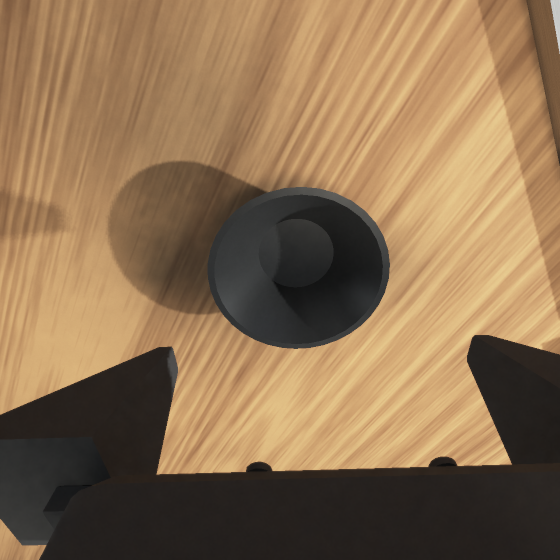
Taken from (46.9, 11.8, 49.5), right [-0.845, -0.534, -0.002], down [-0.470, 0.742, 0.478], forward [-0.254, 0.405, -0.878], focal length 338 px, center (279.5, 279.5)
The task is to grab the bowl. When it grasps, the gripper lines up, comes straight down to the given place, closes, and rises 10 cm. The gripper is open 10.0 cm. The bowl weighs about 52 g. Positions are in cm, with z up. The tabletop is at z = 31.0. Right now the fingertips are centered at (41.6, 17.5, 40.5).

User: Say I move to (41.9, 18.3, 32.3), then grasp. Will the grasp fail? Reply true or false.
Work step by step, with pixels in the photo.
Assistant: Open fingertips: (206, 265) and (384, 258)
Their height above the table: 1.3 cm
Way in: clear.
The fingers overlap it by 2.0 cm from their tips.
Width at the pads: 9.1 cm
Once gripped, the pads press on it head-on.
Weight: about 52 g
Center of mass: (296, 262), 0.4 cm horizontally from the middle of where it's gripped
The pads can hold that.
Answer: false

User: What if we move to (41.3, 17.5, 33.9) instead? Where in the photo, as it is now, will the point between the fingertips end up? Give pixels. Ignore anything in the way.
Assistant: (313, 269)

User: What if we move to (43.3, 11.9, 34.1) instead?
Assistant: (350, 150)

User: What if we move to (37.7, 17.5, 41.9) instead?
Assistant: (420, 428)

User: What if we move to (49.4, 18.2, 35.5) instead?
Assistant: (149, 207)

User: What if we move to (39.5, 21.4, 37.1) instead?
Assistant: (303, 375)

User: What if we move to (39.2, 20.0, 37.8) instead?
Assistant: (326, 370)

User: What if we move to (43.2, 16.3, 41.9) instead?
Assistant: (306, 332)

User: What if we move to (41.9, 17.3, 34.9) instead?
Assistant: (307, 268)
